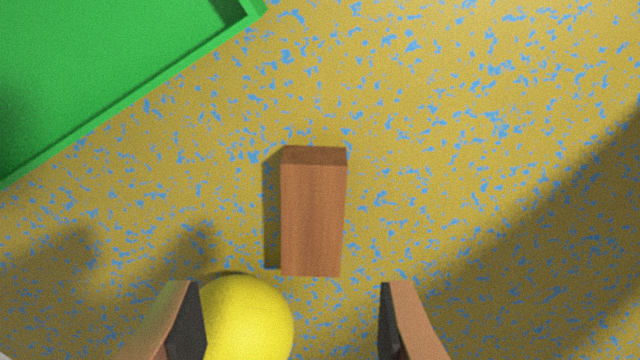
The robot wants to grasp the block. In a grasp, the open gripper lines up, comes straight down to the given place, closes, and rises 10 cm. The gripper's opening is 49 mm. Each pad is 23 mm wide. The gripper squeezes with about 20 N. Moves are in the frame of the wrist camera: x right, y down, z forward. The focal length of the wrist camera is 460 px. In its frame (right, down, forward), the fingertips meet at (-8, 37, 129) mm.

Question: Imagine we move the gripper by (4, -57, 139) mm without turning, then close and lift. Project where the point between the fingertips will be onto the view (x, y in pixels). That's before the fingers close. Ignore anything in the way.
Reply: (312, 146)

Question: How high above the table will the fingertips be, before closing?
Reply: 9 mm

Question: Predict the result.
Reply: It's held firmly, and lifts cleanly.

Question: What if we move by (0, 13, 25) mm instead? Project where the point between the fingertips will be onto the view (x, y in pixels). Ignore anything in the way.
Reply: (295, 331)

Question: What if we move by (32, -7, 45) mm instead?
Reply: (383, 259)

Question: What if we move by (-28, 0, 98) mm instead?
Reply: (246, 255)

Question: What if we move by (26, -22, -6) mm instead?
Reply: (386, 238)

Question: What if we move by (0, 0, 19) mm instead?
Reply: (294, 296)

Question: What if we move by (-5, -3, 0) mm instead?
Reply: (274, 303)
